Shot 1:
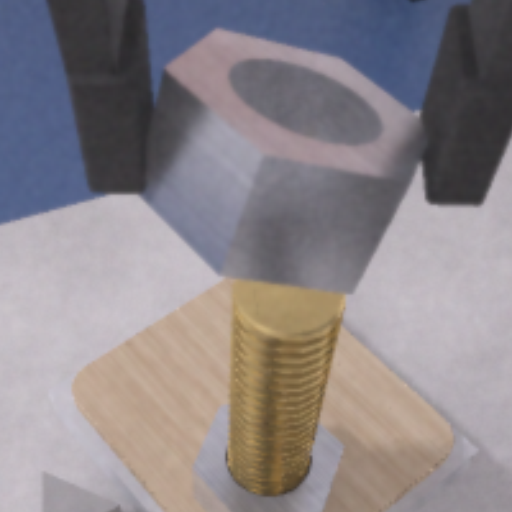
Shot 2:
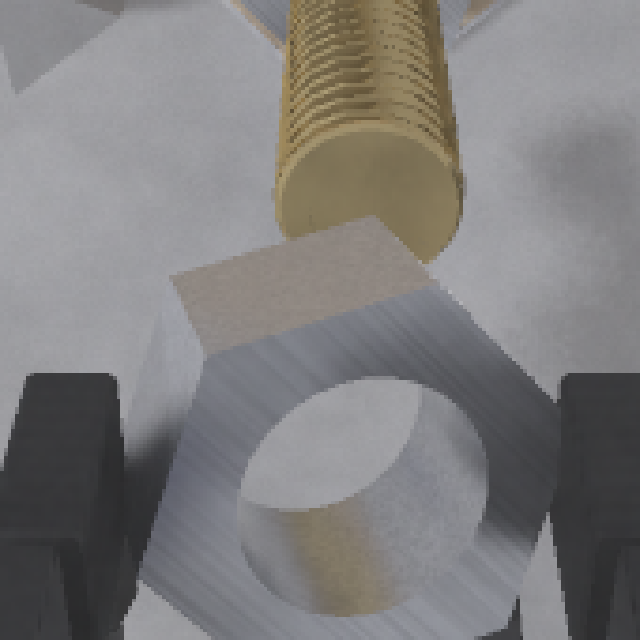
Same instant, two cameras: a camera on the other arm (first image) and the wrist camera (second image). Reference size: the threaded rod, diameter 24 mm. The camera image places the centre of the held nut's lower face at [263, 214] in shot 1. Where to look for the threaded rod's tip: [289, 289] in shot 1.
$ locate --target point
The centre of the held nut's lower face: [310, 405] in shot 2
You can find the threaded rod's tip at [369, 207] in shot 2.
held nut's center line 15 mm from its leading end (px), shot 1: [294, 132]
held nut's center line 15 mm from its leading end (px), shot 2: [349, 472]
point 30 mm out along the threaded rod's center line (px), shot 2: [374, 362]
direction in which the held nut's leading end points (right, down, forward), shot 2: [-0.27, -0.25, 0.93]
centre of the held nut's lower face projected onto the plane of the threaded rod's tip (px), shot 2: [314, 257]
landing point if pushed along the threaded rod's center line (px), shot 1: [255, 317]
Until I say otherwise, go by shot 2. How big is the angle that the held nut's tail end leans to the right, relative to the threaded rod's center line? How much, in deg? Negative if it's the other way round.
16
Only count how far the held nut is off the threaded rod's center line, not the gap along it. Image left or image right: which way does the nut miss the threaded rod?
Image left
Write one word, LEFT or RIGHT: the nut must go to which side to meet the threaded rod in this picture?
RIGHT
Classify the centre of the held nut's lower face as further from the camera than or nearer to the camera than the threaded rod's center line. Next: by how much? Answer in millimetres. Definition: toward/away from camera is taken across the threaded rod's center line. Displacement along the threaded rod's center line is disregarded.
7.3 mm further
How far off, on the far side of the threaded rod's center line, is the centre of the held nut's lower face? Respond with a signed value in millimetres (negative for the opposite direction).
7.3
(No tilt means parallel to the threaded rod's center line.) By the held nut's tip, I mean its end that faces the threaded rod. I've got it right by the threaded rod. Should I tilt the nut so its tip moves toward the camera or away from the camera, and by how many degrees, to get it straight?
Tip toward the camera, 14°
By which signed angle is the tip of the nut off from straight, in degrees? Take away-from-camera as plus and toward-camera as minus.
+14°
